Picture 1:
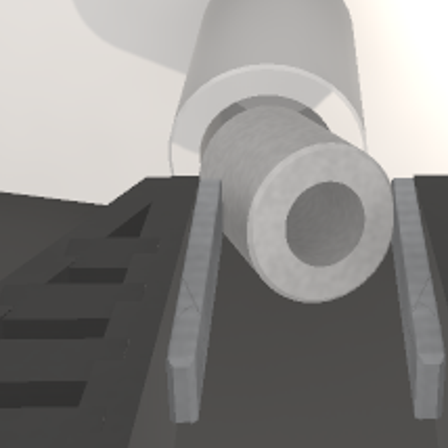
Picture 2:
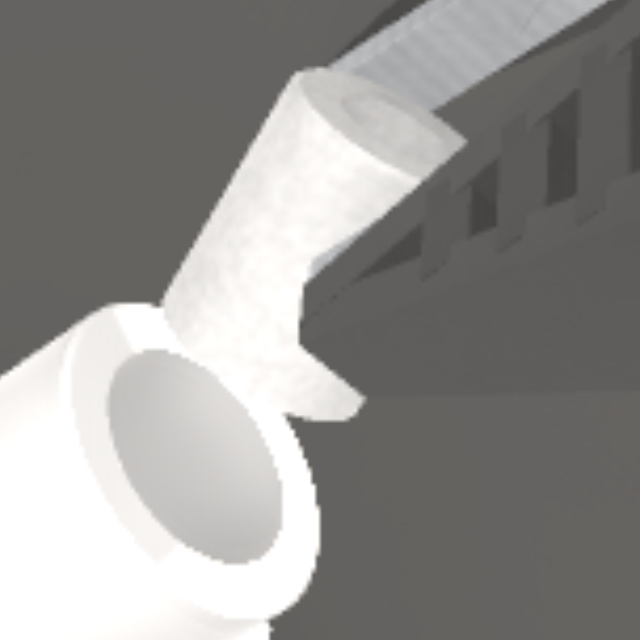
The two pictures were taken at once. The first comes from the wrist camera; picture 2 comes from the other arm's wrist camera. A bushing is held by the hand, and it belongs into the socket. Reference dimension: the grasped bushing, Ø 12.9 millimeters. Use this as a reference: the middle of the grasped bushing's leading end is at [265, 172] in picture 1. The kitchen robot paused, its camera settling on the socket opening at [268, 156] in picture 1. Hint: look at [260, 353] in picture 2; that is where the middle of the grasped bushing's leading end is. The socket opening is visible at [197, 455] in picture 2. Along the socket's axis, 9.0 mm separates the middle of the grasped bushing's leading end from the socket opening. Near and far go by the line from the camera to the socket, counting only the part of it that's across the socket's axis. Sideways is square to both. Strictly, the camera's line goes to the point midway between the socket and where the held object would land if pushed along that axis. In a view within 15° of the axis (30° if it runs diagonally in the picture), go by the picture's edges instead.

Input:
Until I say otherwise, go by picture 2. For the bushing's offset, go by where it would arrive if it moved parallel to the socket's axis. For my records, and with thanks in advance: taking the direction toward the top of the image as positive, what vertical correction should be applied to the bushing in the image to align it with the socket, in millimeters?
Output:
-3.0 mm

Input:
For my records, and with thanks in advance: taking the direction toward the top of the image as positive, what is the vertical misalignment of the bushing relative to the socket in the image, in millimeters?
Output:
+3.0 mm

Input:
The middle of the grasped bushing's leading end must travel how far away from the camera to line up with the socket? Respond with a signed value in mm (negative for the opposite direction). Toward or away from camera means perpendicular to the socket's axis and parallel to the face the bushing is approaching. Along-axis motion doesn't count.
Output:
1.9

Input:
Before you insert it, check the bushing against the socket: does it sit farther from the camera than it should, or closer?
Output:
Closer

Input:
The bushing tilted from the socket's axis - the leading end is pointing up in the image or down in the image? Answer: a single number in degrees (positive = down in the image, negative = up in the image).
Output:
24

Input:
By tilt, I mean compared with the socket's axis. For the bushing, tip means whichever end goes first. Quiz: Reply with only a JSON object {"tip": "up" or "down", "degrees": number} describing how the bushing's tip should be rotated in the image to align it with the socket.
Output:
{"tip": "up", "degrees": 24}
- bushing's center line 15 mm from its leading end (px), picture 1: [322, 221]
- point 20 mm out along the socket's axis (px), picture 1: [258, 278]
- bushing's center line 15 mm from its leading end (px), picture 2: [390, 138]
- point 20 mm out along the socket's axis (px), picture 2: [443, 297]
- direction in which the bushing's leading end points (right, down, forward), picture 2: [-0.43, 0.78, 0.45]
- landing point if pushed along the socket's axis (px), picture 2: [154, 423]
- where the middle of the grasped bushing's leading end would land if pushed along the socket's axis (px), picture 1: [269, 126]
